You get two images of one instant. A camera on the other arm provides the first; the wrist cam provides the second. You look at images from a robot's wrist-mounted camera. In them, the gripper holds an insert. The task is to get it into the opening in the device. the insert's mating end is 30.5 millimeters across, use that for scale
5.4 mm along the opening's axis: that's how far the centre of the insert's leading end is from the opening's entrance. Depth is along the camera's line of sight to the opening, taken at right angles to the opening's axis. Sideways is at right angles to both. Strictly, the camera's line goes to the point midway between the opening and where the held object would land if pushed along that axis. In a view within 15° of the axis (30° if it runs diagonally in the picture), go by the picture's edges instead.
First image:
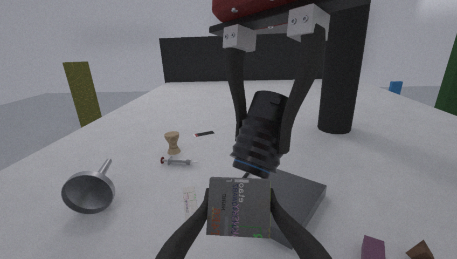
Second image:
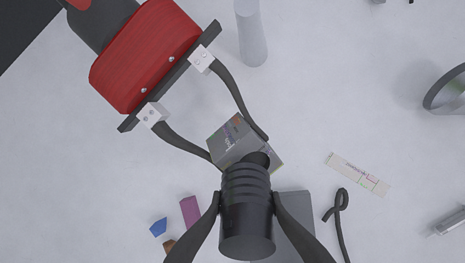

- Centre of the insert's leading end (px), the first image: (249, 173)
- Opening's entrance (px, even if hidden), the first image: (240, 180)
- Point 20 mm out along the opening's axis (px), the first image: (240, 155)
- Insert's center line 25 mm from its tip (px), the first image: (259, 143)
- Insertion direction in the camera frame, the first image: [-0.04, 0.96, -0.27]
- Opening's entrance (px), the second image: (253, 166)
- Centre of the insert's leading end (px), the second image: (245, 172)
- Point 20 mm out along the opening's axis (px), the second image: (262, 181)
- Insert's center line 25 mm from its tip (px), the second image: (245, 197)
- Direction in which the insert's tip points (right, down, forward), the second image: [0.03, -0.63, 0.77]
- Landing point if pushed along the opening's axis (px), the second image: (243, 168)
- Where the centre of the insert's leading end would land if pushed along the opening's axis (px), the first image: (249, 180)

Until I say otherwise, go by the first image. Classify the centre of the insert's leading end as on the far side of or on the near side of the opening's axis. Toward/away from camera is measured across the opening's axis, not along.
Near side

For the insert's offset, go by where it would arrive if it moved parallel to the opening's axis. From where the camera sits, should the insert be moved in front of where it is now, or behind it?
behind

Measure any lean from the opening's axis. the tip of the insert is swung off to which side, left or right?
left

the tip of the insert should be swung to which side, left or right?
right

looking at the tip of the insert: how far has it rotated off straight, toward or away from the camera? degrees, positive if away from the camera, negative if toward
+4°

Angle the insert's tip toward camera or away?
toward
